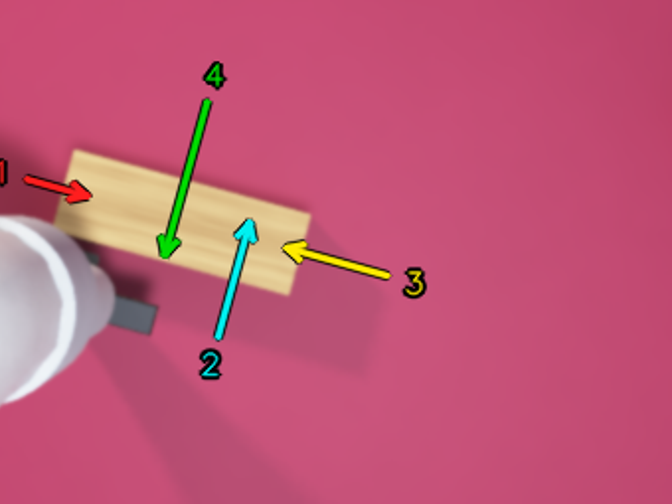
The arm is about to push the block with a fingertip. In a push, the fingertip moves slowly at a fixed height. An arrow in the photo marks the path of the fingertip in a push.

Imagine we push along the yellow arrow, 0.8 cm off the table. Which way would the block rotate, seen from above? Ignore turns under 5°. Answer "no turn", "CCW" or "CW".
no turn

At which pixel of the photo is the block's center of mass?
(183, 222)

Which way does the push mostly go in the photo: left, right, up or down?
left

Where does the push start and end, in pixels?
From (387, 275) to (286, 247)
